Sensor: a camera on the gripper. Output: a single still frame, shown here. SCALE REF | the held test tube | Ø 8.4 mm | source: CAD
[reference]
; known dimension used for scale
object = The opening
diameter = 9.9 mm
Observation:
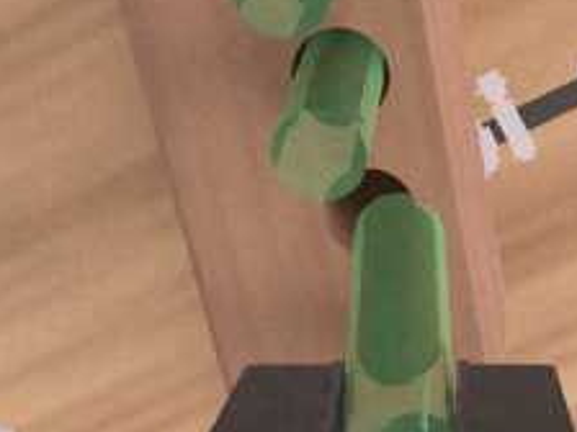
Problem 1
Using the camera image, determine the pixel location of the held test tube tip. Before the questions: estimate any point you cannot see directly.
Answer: [399, 230]

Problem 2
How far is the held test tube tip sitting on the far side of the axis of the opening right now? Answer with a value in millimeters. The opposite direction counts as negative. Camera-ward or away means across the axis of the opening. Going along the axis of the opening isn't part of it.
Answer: -4.9

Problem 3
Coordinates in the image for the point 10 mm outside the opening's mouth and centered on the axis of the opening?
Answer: [362, 251]

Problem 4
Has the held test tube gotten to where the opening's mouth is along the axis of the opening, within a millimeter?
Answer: No

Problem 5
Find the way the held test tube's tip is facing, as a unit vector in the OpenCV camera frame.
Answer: [-0.05, -0.51, 0.86]

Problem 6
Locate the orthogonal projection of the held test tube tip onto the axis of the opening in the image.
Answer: [358, 271]

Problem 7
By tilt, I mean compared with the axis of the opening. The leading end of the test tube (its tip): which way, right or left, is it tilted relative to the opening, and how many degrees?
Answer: Left, 3°

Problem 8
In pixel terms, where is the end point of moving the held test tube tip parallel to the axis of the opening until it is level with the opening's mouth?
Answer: [406, 174]

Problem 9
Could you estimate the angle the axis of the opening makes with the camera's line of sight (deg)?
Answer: 23

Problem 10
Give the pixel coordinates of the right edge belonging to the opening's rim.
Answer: [415, 220]

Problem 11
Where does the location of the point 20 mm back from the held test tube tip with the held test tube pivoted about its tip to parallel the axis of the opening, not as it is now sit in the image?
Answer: [387, 325]

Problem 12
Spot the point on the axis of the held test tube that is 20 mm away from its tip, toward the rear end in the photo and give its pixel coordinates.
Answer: [399, 325]

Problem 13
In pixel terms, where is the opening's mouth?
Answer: [369, 212]

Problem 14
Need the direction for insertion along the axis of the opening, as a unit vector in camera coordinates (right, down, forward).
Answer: [0.00, -0.51, 0.86]

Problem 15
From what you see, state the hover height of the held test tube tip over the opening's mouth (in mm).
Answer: 14.7
